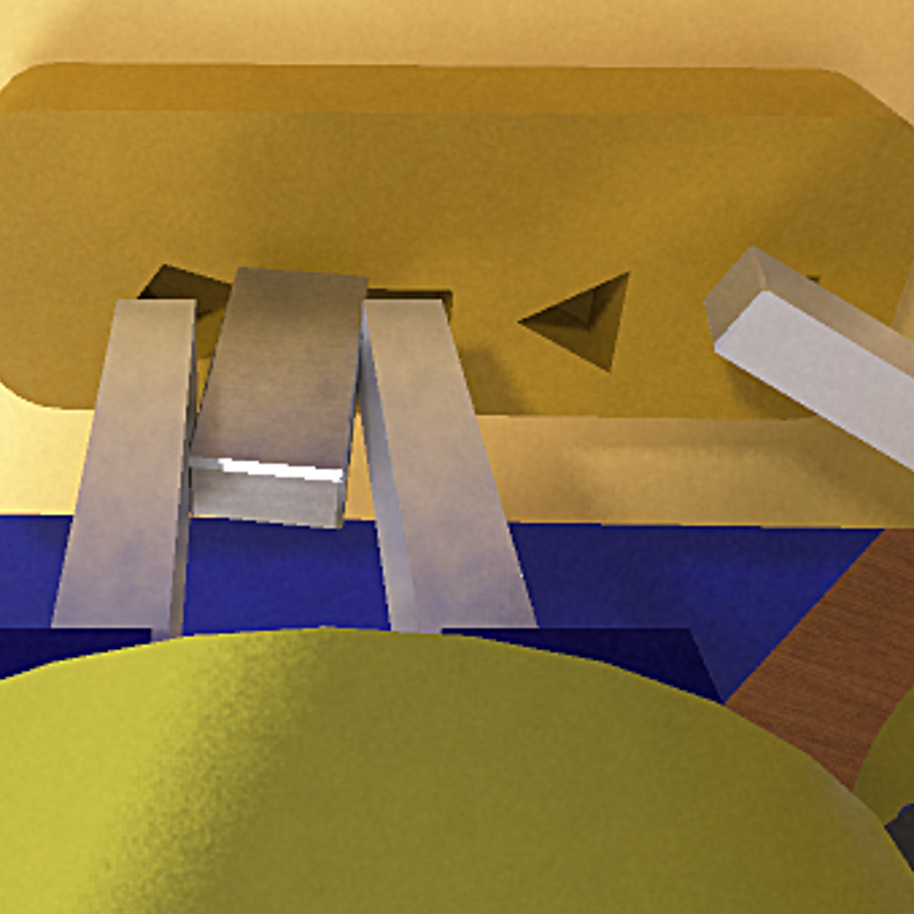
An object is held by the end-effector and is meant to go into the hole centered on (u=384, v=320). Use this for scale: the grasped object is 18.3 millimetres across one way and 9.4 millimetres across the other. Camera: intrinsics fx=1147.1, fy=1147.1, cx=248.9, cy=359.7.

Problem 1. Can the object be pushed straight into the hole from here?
Not yet. Swing the object's tail end 8° right and 6° to the near side, pivoting on its leading end. Move the object 11 mm right and 7 mm to the far side. Then guide it straight in.
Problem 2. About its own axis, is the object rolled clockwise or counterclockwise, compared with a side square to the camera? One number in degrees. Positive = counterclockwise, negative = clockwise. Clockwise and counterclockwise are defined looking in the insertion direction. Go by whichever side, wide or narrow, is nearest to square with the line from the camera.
8
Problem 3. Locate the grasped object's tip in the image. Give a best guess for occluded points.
x=302, y=295
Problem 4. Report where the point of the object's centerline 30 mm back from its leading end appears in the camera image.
x=275, y=439
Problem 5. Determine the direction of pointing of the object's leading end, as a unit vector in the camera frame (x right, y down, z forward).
[0.15, -0.62, 0.77]
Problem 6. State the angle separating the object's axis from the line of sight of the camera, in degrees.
36°
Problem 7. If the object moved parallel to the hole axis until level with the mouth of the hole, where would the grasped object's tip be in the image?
x=302, y=284
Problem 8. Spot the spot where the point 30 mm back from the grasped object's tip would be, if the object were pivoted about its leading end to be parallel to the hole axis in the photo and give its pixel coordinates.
x=305, y=417
